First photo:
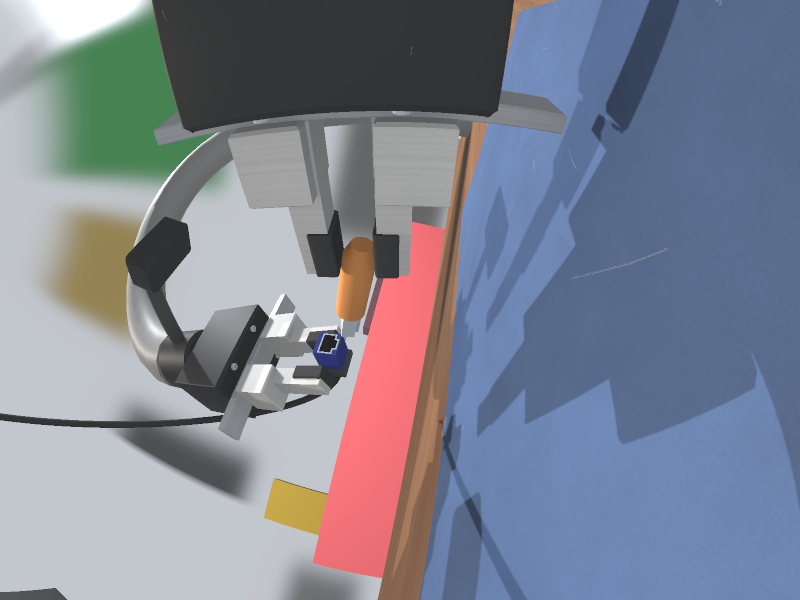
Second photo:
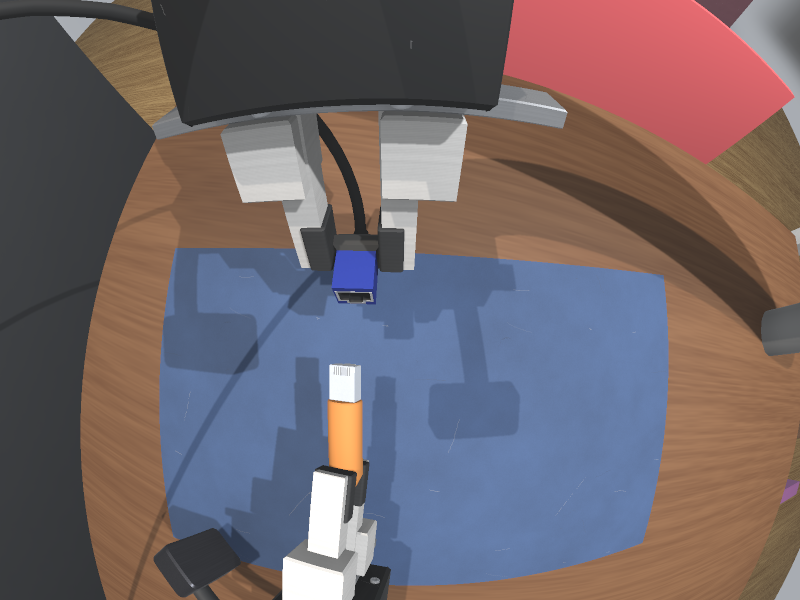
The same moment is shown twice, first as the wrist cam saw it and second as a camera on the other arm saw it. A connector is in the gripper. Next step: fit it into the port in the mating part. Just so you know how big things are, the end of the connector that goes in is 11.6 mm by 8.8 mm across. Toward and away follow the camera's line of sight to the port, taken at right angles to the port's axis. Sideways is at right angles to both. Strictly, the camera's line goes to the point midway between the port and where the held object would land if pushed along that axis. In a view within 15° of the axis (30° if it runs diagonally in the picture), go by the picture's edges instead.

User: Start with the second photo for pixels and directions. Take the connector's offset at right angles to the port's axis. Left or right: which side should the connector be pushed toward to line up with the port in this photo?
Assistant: right
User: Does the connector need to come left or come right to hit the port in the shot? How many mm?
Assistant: Right, 1.4 mm
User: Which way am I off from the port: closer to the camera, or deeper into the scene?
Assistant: Deeper into the scene.
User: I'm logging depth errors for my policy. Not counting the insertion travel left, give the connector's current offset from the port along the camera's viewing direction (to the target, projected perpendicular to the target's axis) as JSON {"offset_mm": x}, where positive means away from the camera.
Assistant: {"offset_mm": 19.8}
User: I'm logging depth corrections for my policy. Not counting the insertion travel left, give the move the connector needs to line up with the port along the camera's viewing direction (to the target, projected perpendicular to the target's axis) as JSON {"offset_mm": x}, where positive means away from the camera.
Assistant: {"offset_mm": -19.8}
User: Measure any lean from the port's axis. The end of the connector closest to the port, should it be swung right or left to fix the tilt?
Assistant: It should be swung right.
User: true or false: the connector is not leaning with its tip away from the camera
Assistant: true
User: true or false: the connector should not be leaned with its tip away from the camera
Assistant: false
